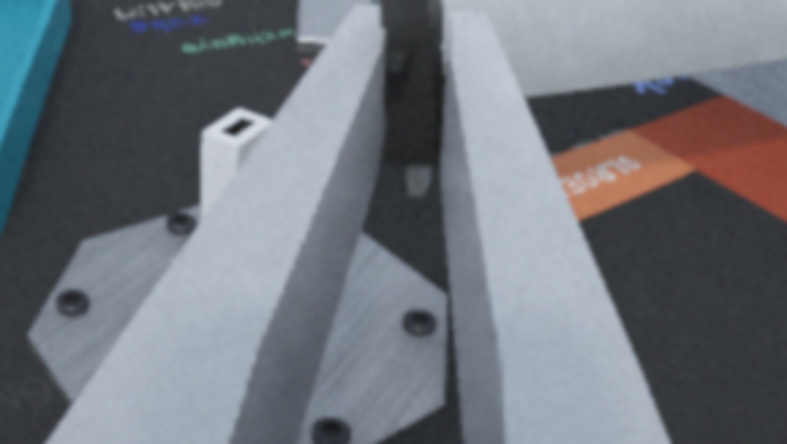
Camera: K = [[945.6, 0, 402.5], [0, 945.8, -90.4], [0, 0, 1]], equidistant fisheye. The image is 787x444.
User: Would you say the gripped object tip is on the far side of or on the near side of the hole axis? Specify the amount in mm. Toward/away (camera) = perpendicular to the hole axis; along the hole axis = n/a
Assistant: 15.4 mm to the near side

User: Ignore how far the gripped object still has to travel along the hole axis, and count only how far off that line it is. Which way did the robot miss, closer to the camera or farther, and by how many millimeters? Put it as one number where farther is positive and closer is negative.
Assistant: -15.4 mm

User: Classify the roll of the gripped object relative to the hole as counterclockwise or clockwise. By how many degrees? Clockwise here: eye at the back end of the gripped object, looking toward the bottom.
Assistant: Hard to tell from this view: somewhere between 5° clockwise and 30° counterclockwise. I'd look again from closer, or from another side.

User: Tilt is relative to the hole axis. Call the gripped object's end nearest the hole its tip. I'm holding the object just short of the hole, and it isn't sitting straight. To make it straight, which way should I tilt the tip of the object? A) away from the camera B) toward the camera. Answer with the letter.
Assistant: A

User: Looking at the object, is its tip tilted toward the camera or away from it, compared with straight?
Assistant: toward

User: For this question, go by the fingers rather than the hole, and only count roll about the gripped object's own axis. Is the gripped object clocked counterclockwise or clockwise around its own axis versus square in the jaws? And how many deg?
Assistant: Unclear from this view: somewhere between 19° clockwise and 16° counterclockwise. A closer look or another angle would help.
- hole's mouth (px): (238,126)
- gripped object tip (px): (419,188)
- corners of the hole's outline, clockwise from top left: (219,131), (241,117), (256,122), (234,137)
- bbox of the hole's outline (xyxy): [219, 117, 256, 137]
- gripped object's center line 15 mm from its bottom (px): (415,97)
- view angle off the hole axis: 60°
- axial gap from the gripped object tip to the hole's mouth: 0.7 mm
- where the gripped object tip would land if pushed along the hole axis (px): (419,192)
